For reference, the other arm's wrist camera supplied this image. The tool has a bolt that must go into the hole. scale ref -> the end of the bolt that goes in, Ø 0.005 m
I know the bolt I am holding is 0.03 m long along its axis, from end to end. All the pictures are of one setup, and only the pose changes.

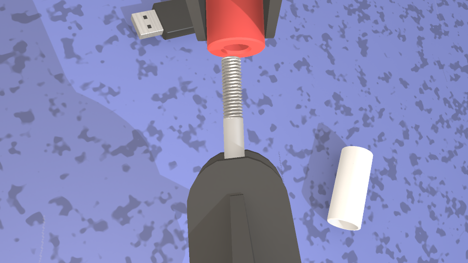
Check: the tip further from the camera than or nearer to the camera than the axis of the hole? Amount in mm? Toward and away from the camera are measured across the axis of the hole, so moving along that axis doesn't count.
0 mm
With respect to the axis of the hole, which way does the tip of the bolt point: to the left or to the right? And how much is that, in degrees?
0 degrees
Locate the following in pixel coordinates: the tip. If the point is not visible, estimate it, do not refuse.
(230, 58)
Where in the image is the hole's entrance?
(236, 49)

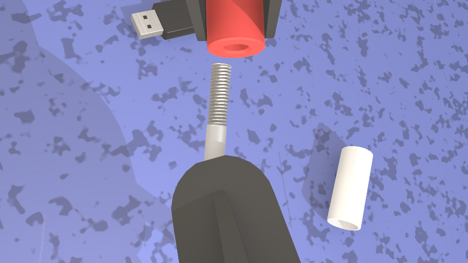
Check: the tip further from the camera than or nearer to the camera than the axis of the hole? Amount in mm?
0 mm
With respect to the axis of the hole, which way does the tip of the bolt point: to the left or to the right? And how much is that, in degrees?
6 degrees right
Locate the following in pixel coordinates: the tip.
(221, 65)
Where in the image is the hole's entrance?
(236, 49)

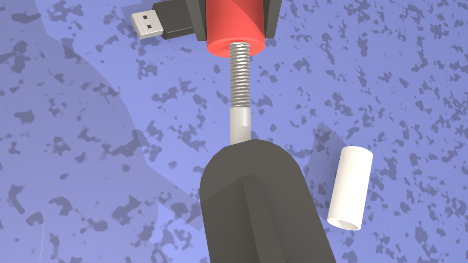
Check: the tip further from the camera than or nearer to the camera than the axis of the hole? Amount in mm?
5 mm nearer
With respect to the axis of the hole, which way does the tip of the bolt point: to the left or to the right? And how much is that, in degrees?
2 degrees right
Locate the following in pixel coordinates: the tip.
(239, 44)
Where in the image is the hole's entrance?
(236, 49)

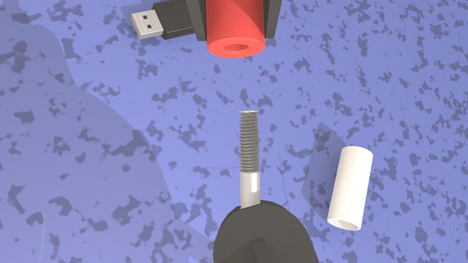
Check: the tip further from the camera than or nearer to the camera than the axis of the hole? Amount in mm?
0 mm
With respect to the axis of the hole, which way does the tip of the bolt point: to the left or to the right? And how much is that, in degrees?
1 degree right
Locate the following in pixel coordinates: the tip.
(248, 110)
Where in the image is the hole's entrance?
(236, 49)

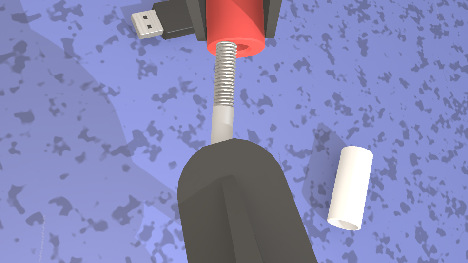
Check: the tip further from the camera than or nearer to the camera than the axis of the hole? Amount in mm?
5 mm nearer
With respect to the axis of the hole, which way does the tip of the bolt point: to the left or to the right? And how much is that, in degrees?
5 degrees right
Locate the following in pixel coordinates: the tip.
(226, 44)
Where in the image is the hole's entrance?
(236, 49)

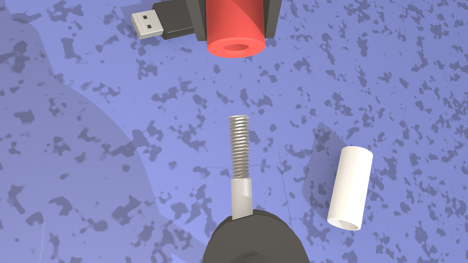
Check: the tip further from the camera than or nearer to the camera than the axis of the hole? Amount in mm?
0 mm
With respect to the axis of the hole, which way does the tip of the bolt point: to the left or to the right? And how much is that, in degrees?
0 degrees
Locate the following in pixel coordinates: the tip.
(238, 116)
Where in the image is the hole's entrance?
(236, 49)

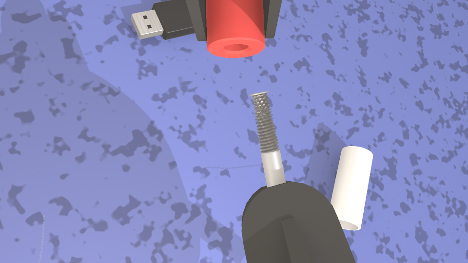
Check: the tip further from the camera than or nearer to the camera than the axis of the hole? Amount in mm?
2 mm further
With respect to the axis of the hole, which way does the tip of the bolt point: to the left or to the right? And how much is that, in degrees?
8 degrees left
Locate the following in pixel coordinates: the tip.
(259, 92)
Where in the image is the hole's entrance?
(236, 49)

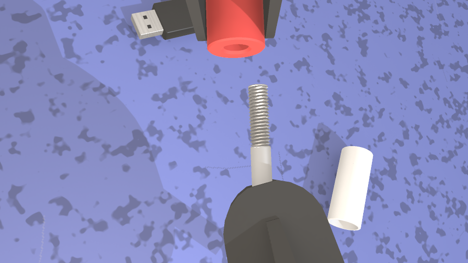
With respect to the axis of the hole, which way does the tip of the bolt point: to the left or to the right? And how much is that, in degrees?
0 degrees
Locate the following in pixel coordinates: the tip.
(257, 86)
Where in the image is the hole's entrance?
(236, 49)
